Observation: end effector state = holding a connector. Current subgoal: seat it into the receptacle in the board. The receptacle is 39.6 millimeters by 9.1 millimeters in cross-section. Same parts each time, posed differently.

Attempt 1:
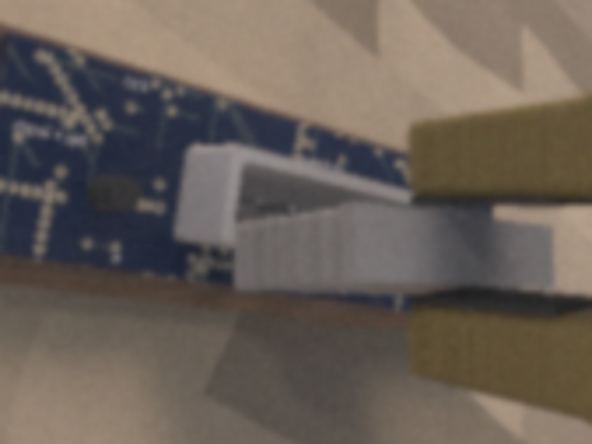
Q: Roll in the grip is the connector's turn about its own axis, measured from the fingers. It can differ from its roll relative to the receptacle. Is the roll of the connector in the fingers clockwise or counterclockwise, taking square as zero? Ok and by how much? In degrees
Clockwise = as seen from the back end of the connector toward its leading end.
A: clockwise, 6.0°
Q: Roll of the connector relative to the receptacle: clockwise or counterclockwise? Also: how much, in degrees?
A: counterclockwise, 5.0°
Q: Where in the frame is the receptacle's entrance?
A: [345, 218]
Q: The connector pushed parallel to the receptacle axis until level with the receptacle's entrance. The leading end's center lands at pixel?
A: [338, 262]

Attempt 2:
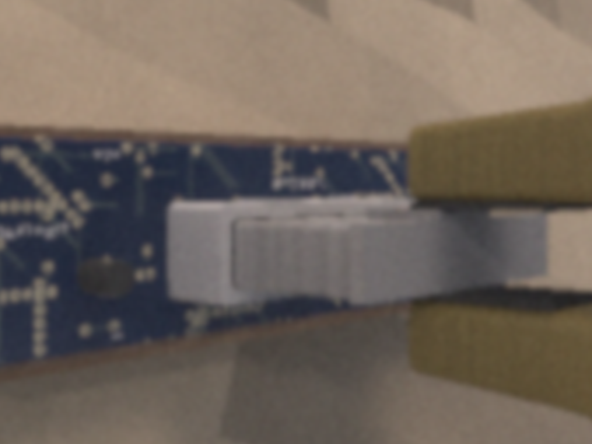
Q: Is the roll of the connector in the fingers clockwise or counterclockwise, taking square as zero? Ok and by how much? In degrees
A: 0.0°
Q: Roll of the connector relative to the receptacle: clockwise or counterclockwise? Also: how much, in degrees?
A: 0.0°
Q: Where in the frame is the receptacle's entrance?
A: [336, 245]
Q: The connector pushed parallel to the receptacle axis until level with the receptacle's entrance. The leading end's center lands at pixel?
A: [336, 245]
